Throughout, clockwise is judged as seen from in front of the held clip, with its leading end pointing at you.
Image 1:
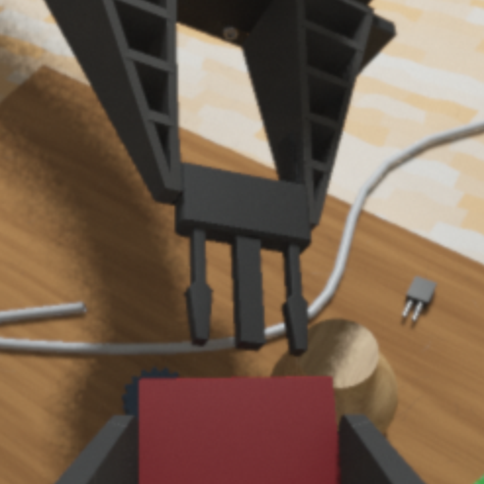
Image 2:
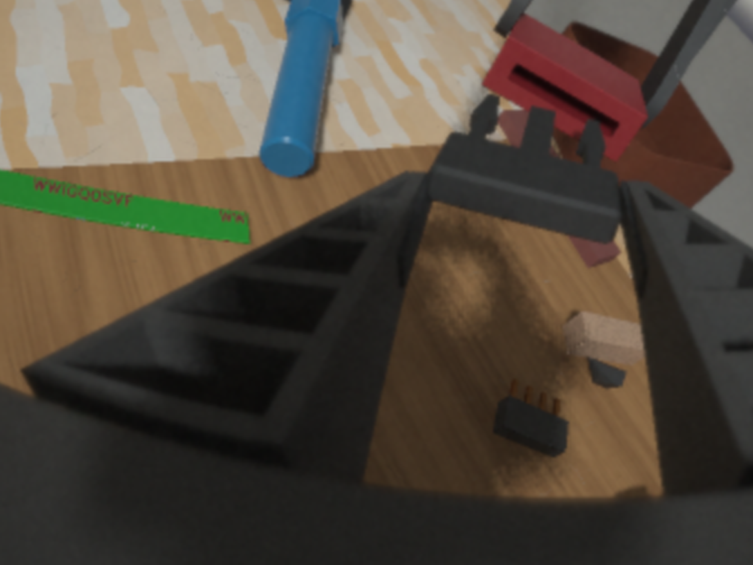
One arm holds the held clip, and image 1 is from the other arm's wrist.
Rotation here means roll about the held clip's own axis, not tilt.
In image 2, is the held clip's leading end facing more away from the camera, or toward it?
away
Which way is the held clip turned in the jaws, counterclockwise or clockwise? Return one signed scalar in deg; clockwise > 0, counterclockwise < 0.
-11
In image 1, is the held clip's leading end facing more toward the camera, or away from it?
toward
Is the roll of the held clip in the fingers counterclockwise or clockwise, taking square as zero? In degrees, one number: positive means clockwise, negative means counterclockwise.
-11
